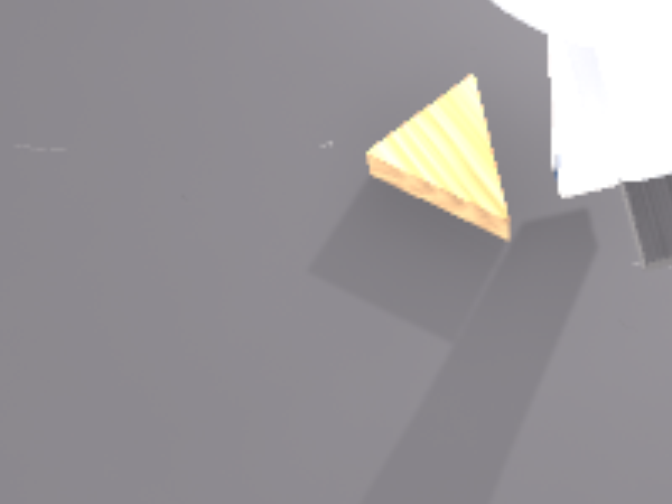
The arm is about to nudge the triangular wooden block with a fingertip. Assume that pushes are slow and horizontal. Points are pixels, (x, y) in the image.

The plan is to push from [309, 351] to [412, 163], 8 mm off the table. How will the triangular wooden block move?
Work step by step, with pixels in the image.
In the image, it goes mostly up.
The center of mass is at [450, 158].
The push's line passes left of the center of mass.
Pushing up, left of the center of mass, turns it clockwise.
Answer: It slides, and turns clockwise by about 35° (seen from above).
